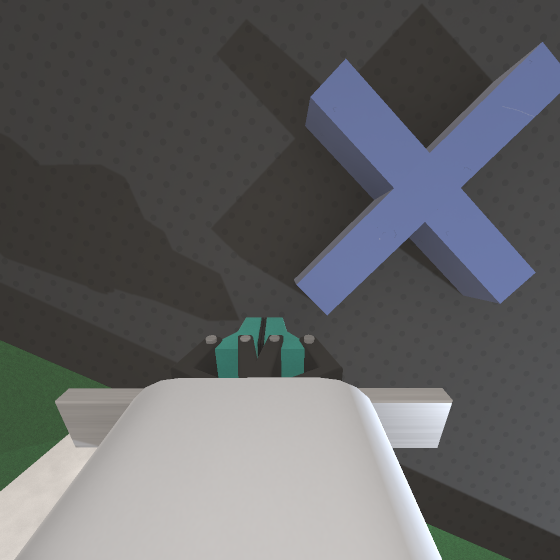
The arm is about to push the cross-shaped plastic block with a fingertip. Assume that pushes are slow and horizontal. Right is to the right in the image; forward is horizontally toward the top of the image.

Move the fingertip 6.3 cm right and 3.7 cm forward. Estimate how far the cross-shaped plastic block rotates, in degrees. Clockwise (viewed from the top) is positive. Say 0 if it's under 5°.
-14

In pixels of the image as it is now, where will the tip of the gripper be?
(380, 270)

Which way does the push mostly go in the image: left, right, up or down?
right

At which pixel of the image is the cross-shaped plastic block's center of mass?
(413, 194)

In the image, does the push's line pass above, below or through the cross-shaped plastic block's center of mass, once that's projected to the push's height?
Below it
